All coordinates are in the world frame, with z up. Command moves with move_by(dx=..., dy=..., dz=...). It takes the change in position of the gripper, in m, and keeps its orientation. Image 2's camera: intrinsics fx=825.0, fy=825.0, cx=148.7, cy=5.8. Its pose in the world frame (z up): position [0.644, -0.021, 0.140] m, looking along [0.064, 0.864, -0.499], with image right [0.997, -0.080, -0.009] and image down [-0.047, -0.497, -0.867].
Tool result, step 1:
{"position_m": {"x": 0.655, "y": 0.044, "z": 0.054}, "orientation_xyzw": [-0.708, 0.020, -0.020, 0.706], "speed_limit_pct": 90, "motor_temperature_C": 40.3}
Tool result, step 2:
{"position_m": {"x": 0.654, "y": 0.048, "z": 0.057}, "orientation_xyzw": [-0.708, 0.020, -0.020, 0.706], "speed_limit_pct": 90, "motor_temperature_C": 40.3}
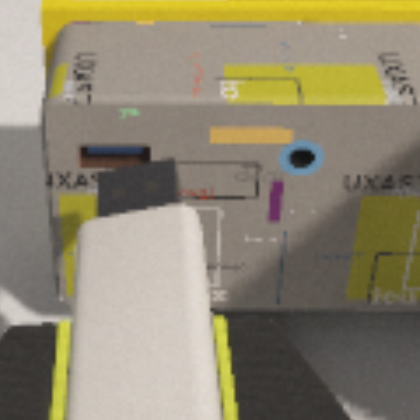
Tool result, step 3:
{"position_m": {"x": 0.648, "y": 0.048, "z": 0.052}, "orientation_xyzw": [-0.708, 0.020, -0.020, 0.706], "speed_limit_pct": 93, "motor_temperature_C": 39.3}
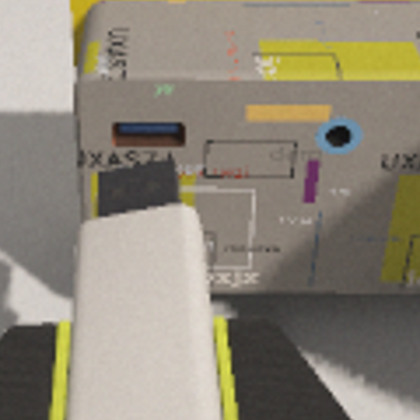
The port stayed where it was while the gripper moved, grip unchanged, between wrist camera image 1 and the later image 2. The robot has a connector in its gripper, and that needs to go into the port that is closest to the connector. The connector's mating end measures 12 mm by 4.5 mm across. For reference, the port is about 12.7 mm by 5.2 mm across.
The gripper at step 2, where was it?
{"x": 0.654, "y": 0.048, "z": 0.057}
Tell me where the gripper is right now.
{"x": 0.648, "y": 0.048, "z": 0.052}
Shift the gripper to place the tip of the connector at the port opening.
move_by(dx=0.003, dy=0.015, dz=-0.004)
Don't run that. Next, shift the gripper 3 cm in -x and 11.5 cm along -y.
move_by(dx=-0.030, dy=-0.115, dz=0.000)
